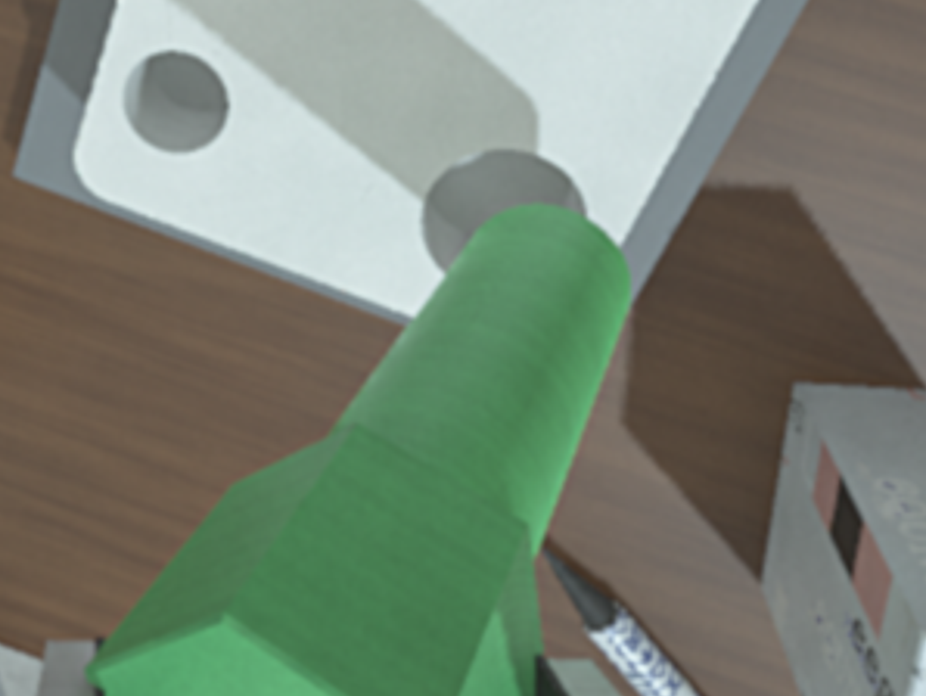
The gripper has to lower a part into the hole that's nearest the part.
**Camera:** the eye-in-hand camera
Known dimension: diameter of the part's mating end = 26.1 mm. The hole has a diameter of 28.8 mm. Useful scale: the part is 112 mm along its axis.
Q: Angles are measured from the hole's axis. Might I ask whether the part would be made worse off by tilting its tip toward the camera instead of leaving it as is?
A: No
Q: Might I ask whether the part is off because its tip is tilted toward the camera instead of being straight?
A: No
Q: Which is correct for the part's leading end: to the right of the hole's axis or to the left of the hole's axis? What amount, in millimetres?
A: Right, 6 mm
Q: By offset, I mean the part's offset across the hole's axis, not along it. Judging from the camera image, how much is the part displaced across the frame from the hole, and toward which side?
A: 6 mm toward the right
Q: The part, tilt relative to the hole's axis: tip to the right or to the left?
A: Right
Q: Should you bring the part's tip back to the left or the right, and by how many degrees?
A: The left, 15.7°
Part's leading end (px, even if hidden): (547, 274)
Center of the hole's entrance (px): (502, 223)
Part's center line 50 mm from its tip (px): (463, 428)
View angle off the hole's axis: 25.0 deg
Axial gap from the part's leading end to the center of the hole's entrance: 19 mm
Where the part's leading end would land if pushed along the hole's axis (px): (538, 225)
